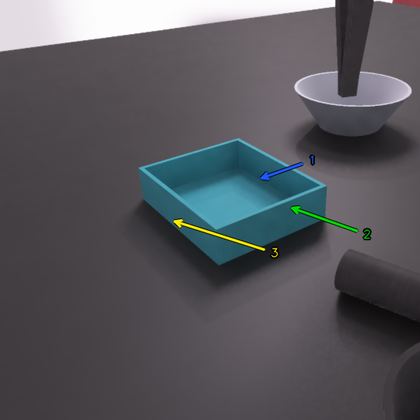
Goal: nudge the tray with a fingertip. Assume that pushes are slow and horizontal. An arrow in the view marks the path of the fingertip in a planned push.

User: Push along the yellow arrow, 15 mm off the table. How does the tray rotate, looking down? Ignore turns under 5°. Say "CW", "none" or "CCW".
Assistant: CW
